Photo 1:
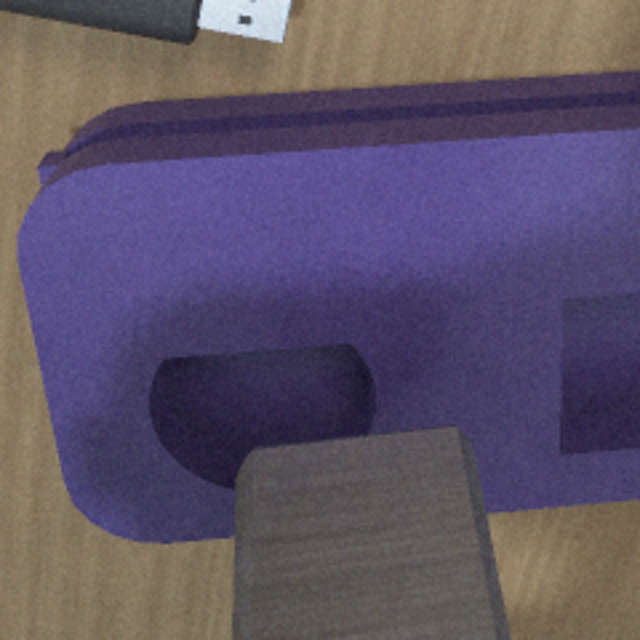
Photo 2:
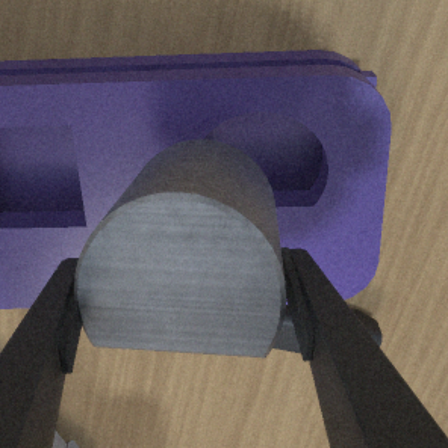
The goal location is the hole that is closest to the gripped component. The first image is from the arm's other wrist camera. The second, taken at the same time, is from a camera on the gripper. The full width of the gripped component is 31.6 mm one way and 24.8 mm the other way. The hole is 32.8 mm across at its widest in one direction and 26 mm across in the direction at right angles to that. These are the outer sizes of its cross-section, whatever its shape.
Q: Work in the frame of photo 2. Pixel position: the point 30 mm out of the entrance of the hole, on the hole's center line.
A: (271, 255)
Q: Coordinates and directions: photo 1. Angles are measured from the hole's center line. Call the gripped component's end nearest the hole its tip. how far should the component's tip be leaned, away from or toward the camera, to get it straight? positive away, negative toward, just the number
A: +15°
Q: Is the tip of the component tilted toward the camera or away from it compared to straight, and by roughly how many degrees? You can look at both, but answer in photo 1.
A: Toward the camera, 15°
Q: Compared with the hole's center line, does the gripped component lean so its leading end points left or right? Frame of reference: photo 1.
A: left
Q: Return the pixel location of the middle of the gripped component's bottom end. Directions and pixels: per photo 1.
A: (356, 471)
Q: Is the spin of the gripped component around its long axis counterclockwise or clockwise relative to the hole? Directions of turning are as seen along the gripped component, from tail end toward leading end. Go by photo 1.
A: clockwise
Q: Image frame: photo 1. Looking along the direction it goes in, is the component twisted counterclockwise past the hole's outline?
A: No.
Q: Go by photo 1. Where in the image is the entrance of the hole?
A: (263, 405)
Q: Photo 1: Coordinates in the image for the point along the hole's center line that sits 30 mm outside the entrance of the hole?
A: (242, 594)
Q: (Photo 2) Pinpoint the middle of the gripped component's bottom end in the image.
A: (202, 209)
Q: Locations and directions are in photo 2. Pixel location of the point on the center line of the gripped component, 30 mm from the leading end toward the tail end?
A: (184, 272)
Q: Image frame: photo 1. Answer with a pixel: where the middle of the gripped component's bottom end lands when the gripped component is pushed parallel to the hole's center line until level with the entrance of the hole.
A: (355, 395)
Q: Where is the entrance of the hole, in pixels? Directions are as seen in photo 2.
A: (259, 173)
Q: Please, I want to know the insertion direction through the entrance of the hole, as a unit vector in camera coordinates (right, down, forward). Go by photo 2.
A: [0.03, -0.37, 0.93]
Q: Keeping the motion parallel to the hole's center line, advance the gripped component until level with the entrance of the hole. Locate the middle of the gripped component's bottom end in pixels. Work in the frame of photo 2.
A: (204, 176)
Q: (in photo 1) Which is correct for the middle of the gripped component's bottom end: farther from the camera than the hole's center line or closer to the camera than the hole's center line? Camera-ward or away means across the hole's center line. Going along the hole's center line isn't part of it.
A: closer
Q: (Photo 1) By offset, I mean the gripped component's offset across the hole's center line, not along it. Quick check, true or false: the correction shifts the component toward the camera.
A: False
